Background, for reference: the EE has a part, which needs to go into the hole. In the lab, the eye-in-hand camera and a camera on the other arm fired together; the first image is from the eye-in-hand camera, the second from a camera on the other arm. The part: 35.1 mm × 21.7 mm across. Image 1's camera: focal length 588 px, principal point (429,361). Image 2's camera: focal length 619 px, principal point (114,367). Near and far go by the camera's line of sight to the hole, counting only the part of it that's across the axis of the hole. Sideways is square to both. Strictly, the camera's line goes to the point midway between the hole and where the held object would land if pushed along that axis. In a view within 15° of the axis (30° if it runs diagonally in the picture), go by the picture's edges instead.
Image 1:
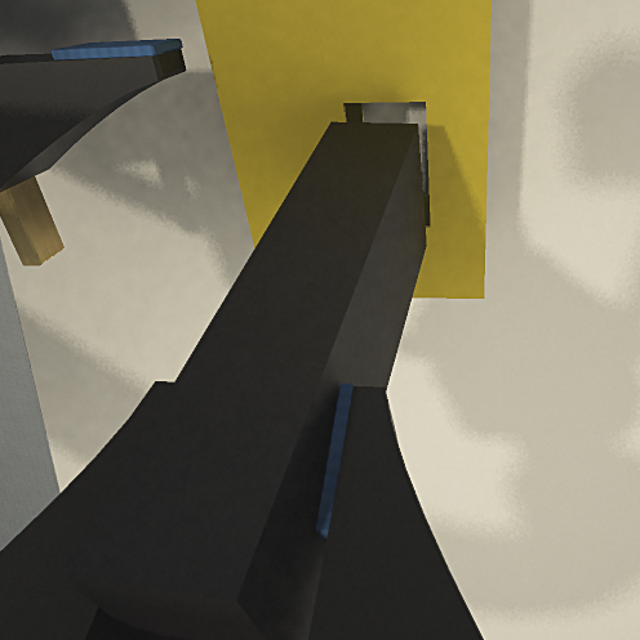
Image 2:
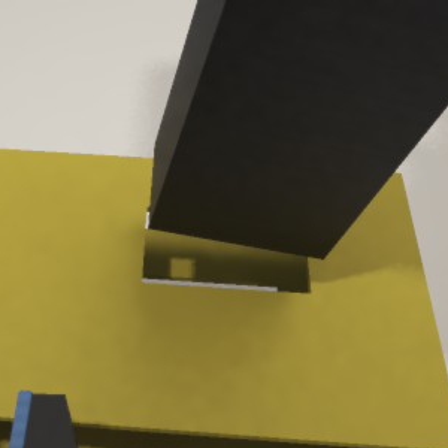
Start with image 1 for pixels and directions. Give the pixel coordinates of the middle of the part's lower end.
(382,187)
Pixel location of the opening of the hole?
(389,169)
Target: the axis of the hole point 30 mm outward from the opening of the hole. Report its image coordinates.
(372,212)
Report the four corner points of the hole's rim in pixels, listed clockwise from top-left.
(343,103), (425,101), (430,227), (357,227)
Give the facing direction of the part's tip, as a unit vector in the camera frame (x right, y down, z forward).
[0.16, -0.73, 0.67]
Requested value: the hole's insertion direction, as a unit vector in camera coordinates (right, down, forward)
[0.08, -0.61, 0.79]
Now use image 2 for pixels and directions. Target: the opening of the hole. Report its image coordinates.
(225,248)
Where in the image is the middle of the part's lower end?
(237,200)
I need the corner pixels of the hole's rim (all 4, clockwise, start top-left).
(147,206), (303,216), (311,293), (141,282)
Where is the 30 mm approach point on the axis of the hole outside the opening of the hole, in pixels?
(253,133)
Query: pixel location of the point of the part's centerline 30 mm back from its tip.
(302,74)
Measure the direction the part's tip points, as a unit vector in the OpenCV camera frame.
[-0.16, 0.42, 0.89]
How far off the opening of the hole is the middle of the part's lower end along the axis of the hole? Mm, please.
14.0 mm
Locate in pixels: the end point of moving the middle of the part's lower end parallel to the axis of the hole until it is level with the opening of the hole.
(225,248)
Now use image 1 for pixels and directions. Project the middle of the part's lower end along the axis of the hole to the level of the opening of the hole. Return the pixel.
(389,169)
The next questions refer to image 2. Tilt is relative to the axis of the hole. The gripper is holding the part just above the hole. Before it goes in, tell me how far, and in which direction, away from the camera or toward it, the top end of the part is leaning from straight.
3 degrees, toward the camera
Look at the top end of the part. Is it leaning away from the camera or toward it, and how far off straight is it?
Toward the camera, 3 degrees
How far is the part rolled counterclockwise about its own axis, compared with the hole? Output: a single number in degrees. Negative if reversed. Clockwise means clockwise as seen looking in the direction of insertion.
0
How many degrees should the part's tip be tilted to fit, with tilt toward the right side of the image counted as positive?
10°
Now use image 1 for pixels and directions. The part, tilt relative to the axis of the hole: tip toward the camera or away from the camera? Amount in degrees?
toward, 11°
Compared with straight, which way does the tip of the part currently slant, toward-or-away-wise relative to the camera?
Toward the camera
